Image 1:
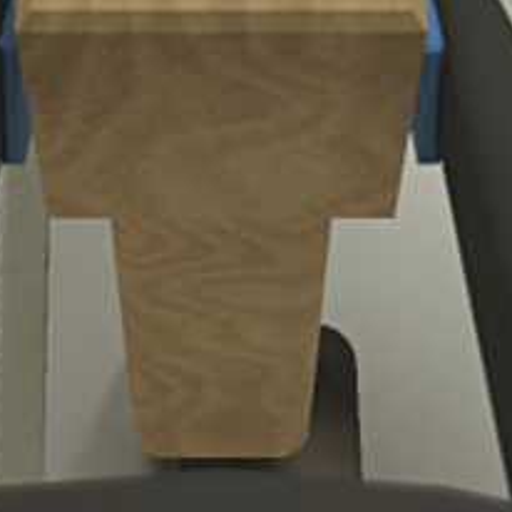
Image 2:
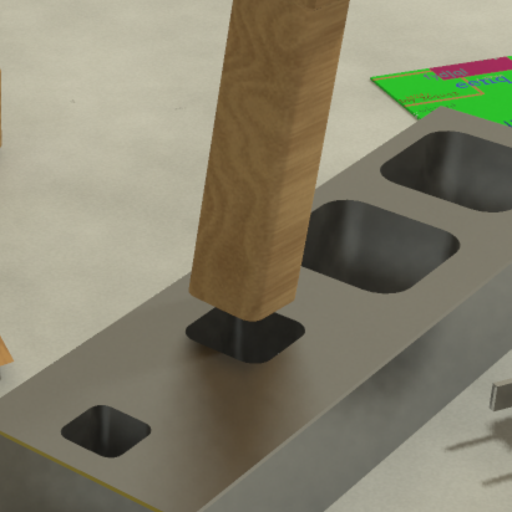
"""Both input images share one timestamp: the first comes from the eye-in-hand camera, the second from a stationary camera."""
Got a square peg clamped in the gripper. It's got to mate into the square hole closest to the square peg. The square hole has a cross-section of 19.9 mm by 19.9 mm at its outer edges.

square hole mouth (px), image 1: [262, 421]

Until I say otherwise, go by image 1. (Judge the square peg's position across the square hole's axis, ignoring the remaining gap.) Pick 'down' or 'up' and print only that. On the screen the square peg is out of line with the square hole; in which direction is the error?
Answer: up

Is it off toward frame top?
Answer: Yes
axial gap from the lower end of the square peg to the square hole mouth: 5.4 mm
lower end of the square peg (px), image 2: [241, 294]
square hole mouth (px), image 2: [245, 330]

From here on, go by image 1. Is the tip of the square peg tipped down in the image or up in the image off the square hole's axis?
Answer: down

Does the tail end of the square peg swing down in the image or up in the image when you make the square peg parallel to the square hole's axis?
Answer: down
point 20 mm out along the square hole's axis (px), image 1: [256, 374]
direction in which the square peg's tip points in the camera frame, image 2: [-0.06, 0.88, 0.47]

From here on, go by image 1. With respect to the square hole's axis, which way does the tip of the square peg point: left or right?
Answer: left
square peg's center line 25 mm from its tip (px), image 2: [260, 185]
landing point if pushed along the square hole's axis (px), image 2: [240, 316]
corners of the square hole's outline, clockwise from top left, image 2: [176, 333], [232, 295], [313, 327], [258, 368]
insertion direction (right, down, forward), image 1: [0.04, 0.48, 0.87]
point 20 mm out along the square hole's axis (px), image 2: [251, 246]
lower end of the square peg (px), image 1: [221, 370]
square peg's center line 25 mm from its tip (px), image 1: [221, 280]
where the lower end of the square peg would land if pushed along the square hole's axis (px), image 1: [223, 383]

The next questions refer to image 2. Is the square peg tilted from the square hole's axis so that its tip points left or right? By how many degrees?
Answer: 5 degrees left

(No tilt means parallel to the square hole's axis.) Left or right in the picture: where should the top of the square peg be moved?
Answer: Left

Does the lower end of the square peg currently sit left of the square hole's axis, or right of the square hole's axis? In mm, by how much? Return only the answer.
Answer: 1.2 mm left

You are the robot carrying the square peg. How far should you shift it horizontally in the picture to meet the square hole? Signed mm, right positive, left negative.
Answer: +1.2 mm

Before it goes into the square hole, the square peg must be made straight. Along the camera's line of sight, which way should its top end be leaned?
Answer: Toward the camera

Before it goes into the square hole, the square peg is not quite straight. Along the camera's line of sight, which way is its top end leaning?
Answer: Away from the camera
